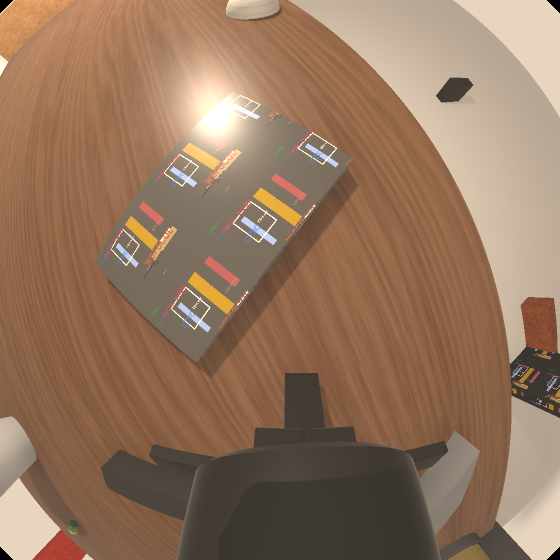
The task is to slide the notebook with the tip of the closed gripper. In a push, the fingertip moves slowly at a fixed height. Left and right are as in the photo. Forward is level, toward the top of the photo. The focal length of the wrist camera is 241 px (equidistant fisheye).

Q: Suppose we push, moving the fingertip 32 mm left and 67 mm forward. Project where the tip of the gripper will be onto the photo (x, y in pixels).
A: (234, 248)

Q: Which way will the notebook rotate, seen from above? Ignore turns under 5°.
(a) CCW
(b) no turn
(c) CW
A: b

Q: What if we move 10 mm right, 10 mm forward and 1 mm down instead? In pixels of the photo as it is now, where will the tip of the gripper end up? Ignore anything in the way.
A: (320, 363)
